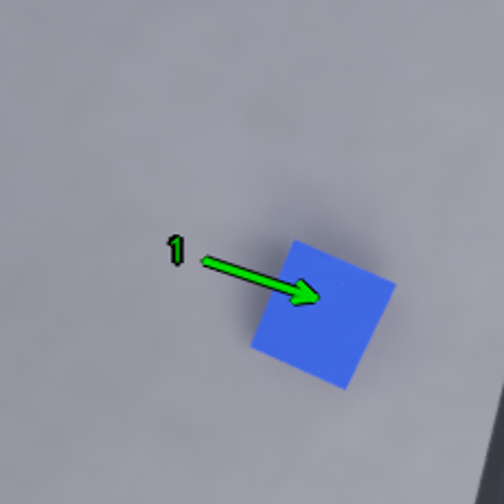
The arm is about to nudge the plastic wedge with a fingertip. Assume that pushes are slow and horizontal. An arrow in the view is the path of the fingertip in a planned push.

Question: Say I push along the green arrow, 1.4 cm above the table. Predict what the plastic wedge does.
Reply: It slides along with almost no turn.
